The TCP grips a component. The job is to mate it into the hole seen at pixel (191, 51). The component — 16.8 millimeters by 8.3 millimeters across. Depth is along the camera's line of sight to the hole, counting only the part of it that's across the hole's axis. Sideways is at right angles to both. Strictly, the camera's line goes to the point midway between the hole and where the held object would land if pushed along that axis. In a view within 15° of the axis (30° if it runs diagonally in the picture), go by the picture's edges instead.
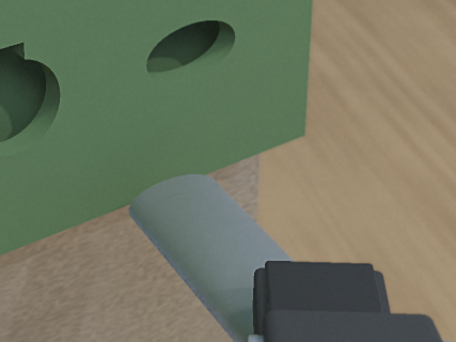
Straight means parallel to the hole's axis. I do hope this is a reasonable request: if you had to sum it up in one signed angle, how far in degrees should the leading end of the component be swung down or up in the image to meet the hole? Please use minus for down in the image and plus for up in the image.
-6°
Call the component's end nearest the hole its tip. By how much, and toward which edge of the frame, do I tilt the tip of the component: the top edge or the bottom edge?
6° toward the bottom edge
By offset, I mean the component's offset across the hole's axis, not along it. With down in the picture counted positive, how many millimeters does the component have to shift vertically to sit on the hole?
-22.2 mm
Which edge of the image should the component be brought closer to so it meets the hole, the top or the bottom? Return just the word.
top
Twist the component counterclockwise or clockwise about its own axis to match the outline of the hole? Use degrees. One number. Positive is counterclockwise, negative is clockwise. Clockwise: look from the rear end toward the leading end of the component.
0
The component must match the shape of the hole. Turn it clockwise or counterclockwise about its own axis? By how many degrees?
0°
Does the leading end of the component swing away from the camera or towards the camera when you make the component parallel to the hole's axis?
towards
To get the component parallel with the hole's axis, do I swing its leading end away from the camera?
no
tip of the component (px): (172, 197)
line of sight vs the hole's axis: 44°
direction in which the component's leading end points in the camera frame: [-0.47, -0.36, 0.81]
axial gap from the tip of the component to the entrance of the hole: 9.4 mm
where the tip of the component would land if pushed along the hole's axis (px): (141, 172)
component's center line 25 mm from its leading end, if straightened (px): (266, 272)
